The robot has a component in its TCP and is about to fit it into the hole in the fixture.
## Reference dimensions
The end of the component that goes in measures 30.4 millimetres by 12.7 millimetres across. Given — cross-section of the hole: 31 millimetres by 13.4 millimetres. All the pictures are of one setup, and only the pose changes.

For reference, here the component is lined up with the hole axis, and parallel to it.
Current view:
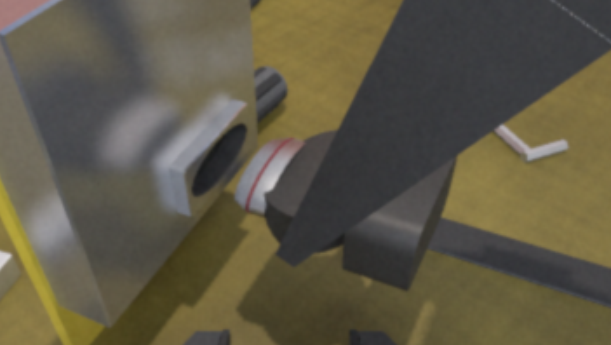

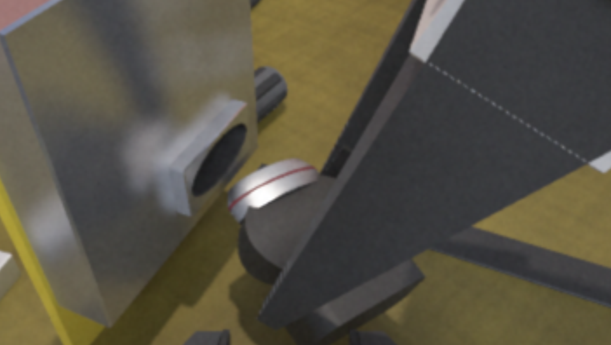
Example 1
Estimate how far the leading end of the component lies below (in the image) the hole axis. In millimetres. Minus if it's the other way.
1.3
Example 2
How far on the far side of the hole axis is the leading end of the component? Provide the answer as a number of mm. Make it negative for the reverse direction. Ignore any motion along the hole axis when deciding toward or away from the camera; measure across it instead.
7.4
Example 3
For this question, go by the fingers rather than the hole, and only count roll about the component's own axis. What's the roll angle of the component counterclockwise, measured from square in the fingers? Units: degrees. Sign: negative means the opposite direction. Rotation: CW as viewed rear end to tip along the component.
9
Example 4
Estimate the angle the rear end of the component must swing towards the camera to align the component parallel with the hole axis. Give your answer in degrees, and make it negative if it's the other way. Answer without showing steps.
-7
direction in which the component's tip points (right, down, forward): [-0.54, -0.78, 0.32]

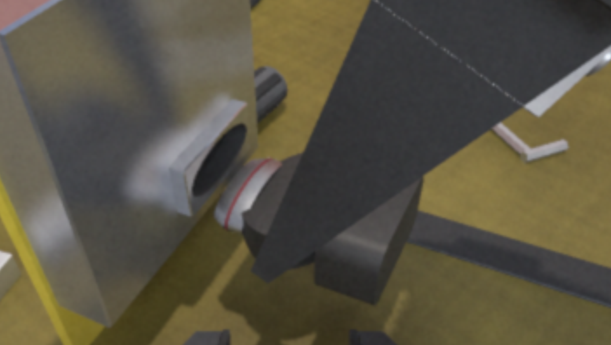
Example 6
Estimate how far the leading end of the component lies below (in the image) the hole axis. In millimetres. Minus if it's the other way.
6.8
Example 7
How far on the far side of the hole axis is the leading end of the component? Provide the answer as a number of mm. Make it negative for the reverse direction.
6.8
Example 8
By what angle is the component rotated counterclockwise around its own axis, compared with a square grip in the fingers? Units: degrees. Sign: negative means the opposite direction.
0
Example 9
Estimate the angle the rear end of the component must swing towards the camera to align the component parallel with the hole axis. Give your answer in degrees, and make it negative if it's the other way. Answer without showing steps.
0
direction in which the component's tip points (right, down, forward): [-0.89, -0.30, 0.34]

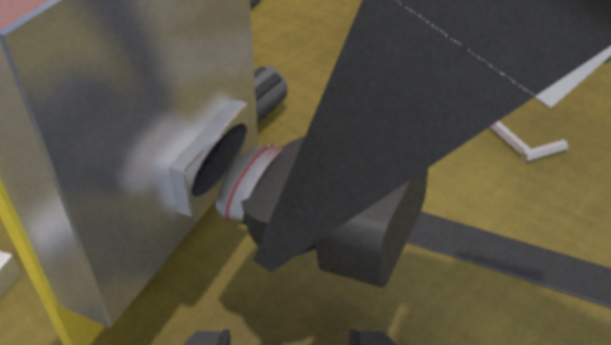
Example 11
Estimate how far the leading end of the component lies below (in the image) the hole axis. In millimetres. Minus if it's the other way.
3.9
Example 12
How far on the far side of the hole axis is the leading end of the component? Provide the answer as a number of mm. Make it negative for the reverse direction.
4.0
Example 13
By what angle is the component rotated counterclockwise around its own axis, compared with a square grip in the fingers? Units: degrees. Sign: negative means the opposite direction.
0
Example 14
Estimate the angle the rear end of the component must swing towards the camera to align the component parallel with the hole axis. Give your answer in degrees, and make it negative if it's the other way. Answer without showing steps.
-4
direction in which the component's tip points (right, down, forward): [-0.88, -0.24, 0.42]

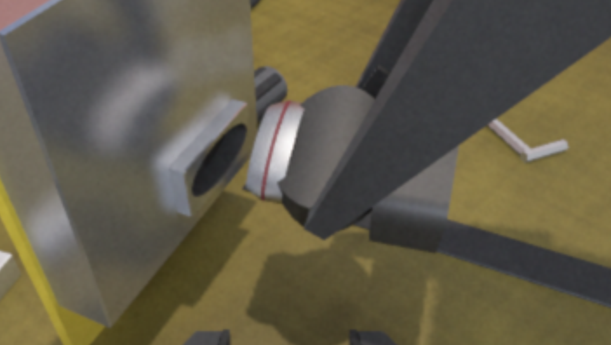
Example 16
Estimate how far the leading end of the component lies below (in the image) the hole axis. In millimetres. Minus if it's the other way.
-6.0
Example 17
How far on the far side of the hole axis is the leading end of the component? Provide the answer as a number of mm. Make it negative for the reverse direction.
-5.9
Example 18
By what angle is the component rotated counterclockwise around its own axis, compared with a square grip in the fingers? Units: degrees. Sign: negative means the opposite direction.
19
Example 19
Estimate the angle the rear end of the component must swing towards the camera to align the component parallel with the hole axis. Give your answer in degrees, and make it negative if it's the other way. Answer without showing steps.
9
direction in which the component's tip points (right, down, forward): [-0.96, -0.19, 0.21]

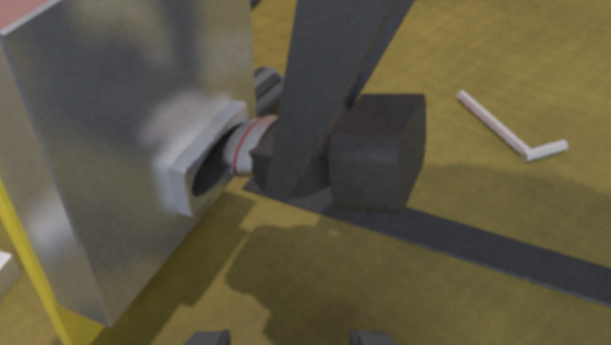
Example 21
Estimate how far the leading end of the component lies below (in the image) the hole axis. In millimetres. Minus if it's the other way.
-5.3
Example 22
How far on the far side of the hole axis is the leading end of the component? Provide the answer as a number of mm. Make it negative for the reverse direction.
5.8
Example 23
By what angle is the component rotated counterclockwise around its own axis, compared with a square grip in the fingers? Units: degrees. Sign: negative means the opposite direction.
0
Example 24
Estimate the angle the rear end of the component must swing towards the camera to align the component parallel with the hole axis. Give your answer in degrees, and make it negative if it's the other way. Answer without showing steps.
-2
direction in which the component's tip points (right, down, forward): [-0.91, -0.10, 0.40]

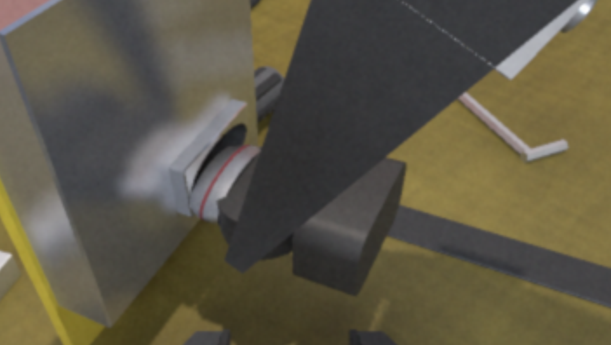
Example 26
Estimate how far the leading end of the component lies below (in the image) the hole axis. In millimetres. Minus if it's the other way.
5.3
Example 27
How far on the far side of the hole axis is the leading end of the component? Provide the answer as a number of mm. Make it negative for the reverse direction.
-2.1
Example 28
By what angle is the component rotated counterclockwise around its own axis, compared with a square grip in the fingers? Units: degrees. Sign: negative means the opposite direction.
0
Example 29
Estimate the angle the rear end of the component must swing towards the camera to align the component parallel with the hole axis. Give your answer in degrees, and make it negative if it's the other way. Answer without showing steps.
1
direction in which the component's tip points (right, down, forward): [-0.90, -0.30, 0.33]

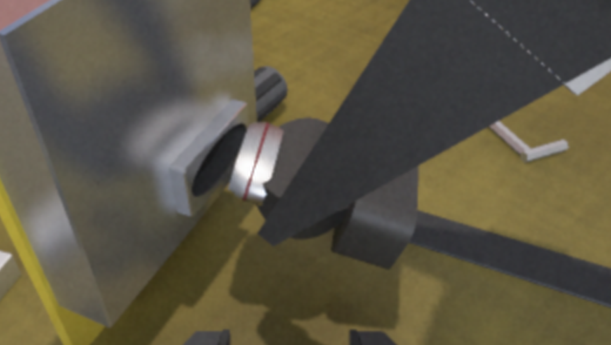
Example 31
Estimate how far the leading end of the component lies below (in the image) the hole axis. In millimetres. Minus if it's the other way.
-2.5
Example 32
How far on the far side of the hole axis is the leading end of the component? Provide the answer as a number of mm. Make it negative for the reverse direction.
2.1
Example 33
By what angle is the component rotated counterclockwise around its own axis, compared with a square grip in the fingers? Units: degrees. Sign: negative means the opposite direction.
-3
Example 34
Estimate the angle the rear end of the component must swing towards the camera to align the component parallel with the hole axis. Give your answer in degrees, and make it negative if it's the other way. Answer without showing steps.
23
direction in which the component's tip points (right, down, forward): [-0.95, -0.30, -0.05]
